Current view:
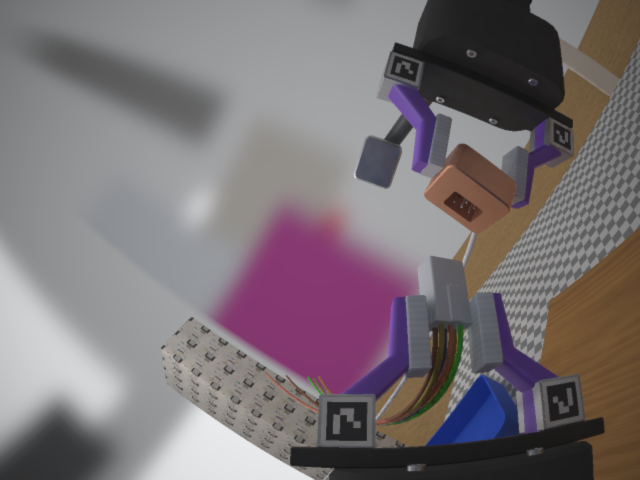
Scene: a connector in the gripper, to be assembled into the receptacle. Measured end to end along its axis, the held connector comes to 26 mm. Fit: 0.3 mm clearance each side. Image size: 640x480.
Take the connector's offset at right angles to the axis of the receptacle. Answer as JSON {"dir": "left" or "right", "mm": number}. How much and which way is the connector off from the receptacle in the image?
{"dir": "right", "mm": 0.8}
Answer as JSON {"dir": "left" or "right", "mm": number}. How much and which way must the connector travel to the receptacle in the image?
{"dir": "left", "mm": 0.8}
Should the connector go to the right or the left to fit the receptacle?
It should go to the left.
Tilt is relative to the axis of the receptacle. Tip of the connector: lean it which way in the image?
Right
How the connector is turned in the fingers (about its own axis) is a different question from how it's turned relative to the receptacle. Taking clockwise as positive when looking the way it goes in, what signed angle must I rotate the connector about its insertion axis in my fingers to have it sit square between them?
-20.4°
